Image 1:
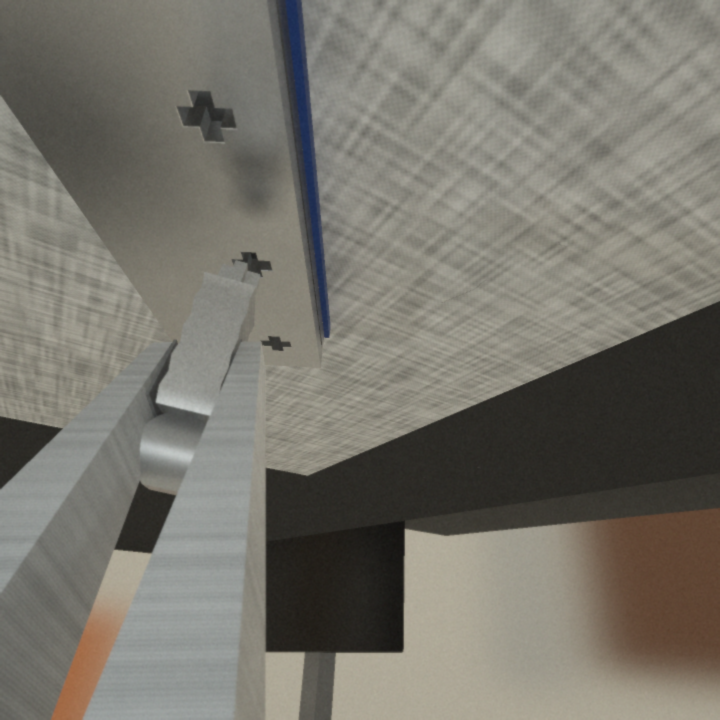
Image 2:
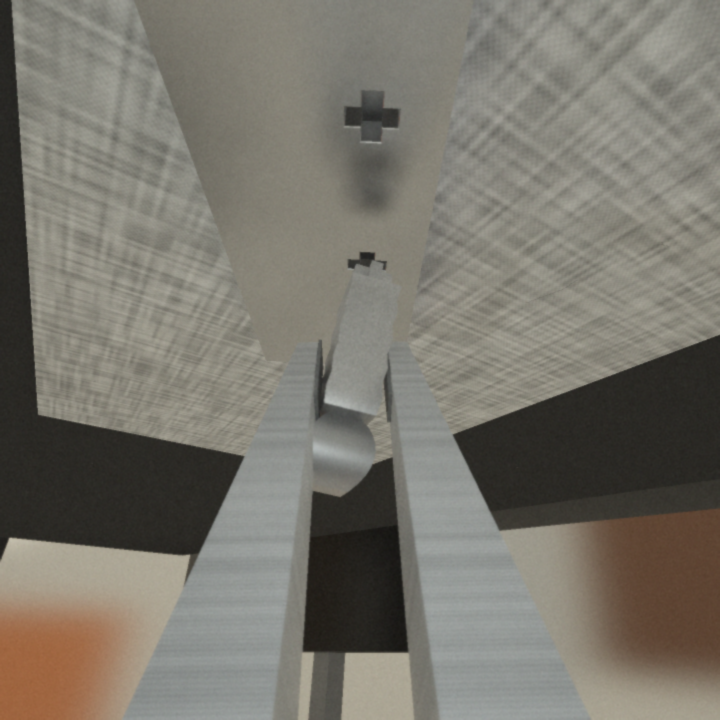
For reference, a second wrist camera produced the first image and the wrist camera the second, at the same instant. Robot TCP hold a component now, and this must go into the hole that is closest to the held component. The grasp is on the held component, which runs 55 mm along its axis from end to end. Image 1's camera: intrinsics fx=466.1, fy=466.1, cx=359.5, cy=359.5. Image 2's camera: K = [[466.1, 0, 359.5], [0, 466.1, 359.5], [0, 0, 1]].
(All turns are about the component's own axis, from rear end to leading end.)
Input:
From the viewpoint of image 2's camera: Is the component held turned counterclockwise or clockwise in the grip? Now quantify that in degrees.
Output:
Clockwise, 12.5 degrees
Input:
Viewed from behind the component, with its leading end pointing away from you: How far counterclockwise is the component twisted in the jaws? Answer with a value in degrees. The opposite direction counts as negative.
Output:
-12.5
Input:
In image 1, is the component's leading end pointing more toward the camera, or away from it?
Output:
Away
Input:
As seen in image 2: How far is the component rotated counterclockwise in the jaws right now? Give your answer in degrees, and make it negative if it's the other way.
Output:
-12.5
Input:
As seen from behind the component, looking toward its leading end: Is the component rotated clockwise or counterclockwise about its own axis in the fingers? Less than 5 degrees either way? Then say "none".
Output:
Clockwise
